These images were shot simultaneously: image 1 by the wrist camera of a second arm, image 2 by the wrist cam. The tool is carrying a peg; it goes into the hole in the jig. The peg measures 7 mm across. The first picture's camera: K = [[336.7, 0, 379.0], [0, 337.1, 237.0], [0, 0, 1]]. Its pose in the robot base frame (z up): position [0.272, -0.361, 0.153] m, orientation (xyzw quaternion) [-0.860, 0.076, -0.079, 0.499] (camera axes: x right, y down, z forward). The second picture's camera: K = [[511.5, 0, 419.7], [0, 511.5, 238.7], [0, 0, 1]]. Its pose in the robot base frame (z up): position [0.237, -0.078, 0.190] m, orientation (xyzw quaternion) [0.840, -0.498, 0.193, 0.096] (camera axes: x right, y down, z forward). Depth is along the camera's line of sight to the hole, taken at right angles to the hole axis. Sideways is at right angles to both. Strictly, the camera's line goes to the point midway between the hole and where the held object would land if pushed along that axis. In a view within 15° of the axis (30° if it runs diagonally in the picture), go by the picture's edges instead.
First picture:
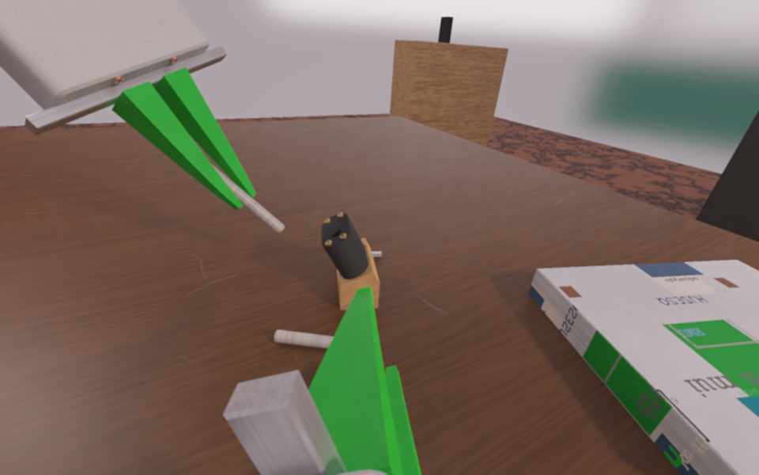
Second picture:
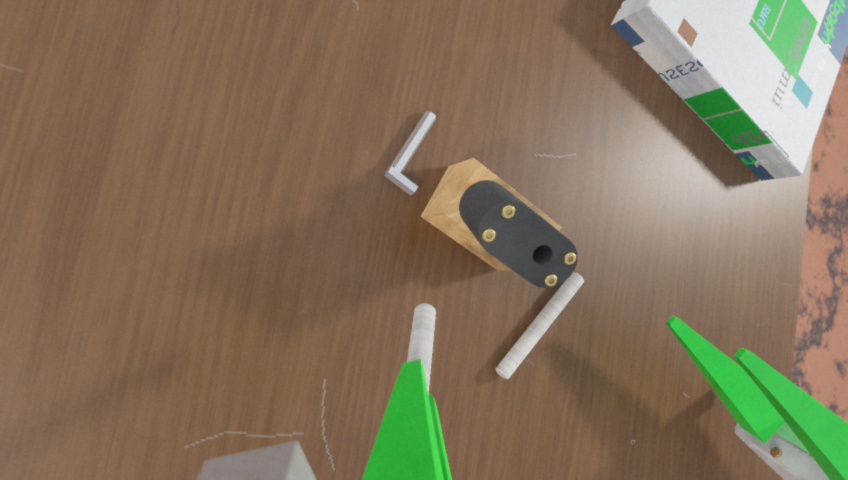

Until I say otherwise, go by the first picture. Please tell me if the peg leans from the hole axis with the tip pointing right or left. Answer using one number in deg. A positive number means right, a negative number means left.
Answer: 16

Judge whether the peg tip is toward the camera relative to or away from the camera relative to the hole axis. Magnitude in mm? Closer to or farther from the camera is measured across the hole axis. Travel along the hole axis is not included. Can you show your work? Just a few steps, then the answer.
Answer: The first picture: tip at (281, 229), hole at (336, 233)
The second picture: tip at (425, 310), hole at (542, 254)
Let g be the gap along the axis, d the offset away from the first picture's camera, and s the offset to the right in the first picture
s ≈ -28.4 mm
In the first picture it looks 20.9 mm out along the axis: 0.89 g + 0.45 d + 0.03 s = 20.9
In the second picture it looks -12.6 mm out along the axis: 0.53 g - 0.78 d - 0.33 s = -12.6
Solving: g = 7.6 mm, d = 33.3 mm
So: 33.3 mm away

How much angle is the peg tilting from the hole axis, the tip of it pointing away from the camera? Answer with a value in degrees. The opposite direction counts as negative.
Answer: -9
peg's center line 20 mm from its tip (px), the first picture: (258, 210)
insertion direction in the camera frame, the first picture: [0.39, 0.76, 0.51]
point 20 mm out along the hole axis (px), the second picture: (567, 280)
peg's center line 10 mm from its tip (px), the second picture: (422, 331)
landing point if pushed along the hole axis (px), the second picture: (421, 300)
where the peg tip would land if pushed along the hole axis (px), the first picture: (287, 238)

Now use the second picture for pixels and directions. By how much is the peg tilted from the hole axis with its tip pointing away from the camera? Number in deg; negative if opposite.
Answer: -2

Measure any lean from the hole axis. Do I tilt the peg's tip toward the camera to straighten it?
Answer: No.
